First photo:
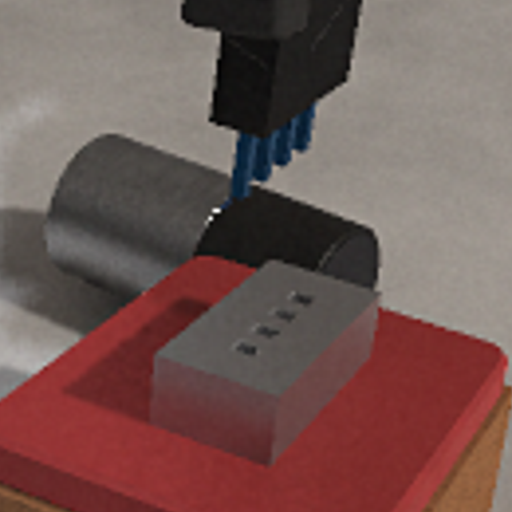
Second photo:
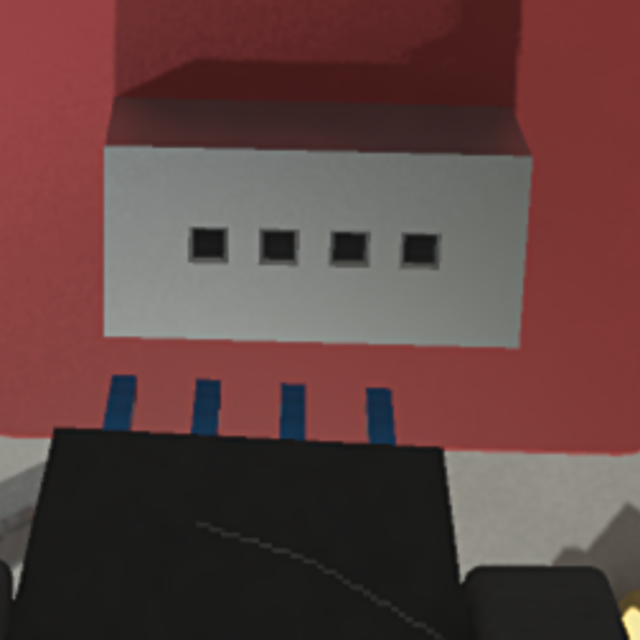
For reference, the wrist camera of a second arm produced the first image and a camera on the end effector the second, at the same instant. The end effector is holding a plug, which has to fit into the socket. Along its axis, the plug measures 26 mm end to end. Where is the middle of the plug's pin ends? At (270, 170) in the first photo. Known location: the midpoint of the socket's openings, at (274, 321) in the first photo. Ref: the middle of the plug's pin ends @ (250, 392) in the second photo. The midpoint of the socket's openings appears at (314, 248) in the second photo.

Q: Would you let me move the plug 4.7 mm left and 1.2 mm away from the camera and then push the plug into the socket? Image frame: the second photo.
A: Not yet. That move goes the wrong way. Swing the plug's rear end 2° right and 3° towards the camera, pivoting on its tip. Move the plug 4.7 mm right and 1.2 mm away from the camera. Then slide it straight in.
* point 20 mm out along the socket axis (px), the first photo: (295, 160)
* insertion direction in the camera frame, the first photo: [-0.09, 0.84, 0.53]
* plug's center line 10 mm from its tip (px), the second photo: (245, 503)
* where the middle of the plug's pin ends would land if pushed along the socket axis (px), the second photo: (247, 236)
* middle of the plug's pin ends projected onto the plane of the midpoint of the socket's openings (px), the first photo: (250, 335)

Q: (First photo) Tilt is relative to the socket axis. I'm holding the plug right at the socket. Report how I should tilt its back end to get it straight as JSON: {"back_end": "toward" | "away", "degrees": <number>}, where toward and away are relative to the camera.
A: {"back_end": "away", "degrees": 3}

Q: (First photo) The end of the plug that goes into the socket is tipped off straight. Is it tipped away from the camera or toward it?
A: away
